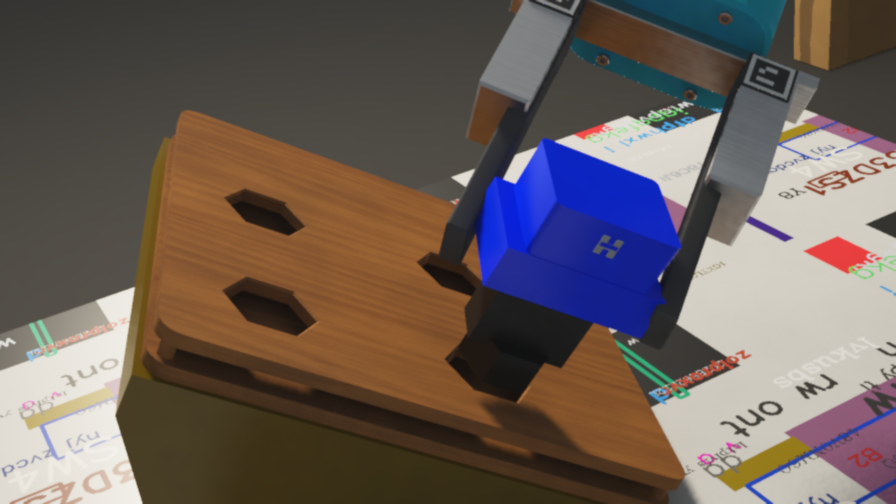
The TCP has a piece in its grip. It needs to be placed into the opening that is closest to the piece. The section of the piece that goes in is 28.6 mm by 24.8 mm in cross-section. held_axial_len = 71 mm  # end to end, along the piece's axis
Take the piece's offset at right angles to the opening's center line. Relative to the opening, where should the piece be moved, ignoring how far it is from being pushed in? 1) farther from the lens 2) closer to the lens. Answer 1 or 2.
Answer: 1
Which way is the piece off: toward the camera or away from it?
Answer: Toward the camera, 6.5 mm.
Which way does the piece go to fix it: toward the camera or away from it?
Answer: Away from the camera, 6.5 mm.
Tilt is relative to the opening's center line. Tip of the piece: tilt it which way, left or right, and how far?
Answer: 5° to the right
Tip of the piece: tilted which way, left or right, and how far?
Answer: 5° to the left
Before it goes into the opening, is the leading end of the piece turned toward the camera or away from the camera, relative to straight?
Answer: away
